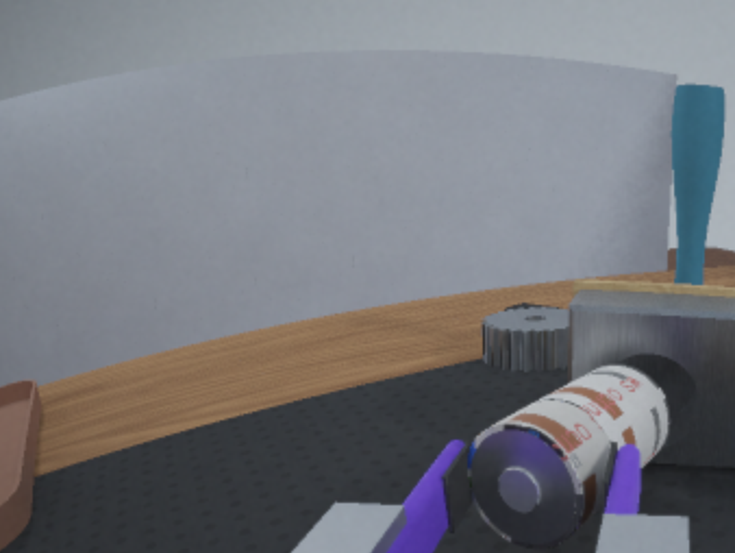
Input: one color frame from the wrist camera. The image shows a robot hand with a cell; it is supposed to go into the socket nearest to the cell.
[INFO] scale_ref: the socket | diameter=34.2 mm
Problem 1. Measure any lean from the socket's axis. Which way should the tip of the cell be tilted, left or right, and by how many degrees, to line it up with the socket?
Left, 19 degrees

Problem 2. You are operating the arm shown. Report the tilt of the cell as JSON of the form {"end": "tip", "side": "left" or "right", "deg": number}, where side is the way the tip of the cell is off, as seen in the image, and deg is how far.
{"end": "tip", "side": "right", "deg": 19}

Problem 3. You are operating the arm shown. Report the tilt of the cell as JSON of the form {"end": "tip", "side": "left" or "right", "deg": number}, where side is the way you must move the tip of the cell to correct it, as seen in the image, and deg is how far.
{"end": "tip", "side": "left", "deg": 19}

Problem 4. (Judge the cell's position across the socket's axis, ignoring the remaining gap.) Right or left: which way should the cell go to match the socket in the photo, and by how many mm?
Right, 8 mm
